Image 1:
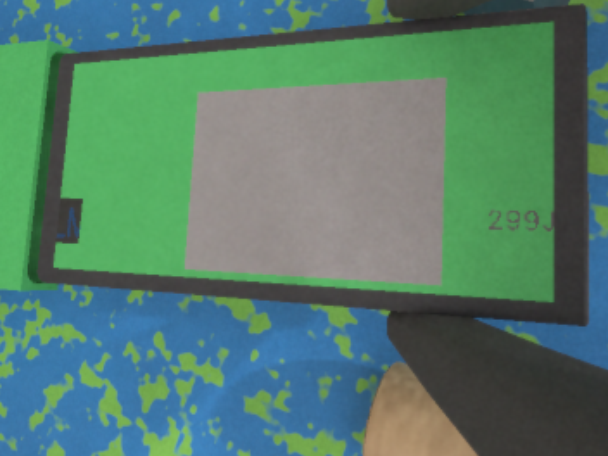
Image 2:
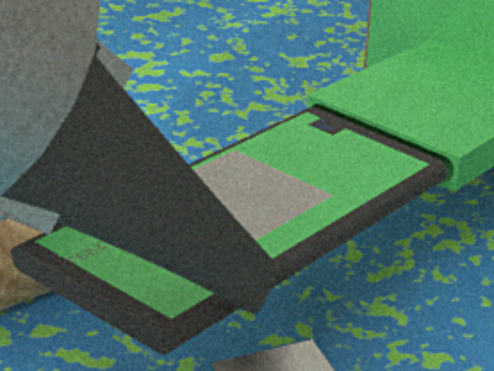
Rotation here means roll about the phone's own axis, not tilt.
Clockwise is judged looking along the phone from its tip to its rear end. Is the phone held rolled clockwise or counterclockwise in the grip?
Counterclockwise
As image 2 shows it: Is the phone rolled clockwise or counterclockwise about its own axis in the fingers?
Clockwise
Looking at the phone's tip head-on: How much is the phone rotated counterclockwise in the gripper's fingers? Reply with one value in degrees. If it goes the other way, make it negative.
+9
